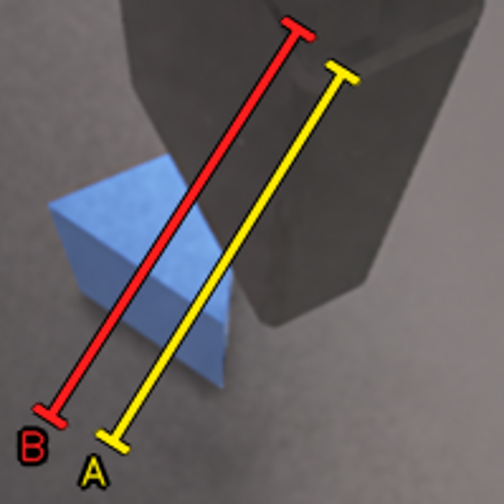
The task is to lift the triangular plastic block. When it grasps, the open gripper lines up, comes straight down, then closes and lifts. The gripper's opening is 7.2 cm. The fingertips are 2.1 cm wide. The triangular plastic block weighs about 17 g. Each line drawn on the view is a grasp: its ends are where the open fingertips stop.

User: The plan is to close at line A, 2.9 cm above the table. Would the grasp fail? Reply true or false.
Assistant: false
